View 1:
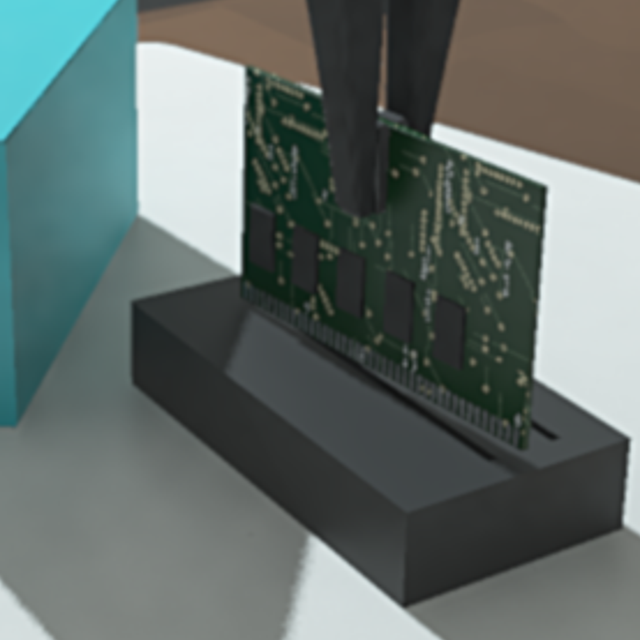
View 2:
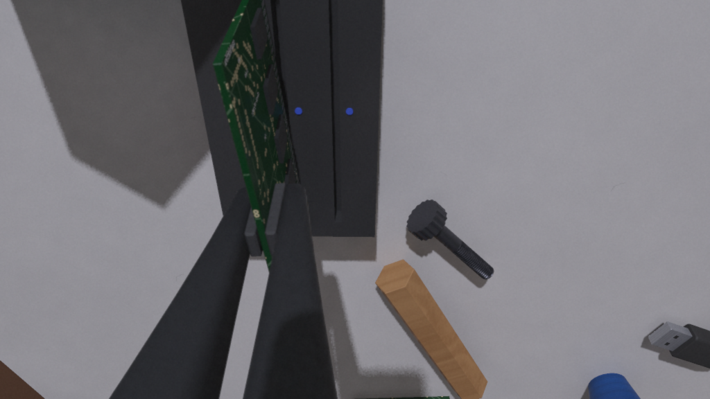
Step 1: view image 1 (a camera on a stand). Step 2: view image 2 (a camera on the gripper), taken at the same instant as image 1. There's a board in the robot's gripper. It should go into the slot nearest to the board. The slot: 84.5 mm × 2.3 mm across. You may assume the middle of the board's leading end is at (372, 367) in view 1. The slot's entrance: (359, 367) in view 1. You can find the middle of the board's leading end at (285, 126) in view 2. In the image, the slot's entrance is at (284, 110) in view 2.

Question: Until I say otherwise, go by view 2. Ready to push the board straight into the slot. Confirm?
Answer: Not yet. Twist the board 5 degrees clockwise, as seen from its rear end. Shift the board 1 mm left and 4 mm closer to the camera. Then push it straight in.
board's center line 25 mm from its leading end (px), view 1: (378, 247)
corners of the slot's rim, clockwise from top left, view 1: (245, 293), (254, 290), (493, 455), (483, 458)
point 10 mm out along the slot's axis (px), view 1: (361, 321)
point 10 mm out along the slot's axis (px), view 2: (280, 129)
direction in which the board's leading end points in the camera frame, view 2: [-0.01, -0.62, 0.79]
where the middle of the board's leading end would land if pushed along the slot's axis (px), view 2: (286, 123)
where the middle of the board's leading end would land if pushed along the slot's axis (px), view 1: (372, 376)
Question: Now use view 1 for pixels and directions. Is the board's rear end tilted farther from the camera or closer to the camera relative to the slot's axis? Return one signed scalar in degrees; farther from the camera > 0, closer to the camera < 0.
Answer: 1
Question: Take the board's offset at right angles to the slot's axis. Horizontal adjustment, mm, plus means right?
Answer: -3 mm
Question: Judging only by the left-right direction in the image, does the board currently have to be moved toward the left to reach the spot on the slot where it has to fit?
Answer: Yes
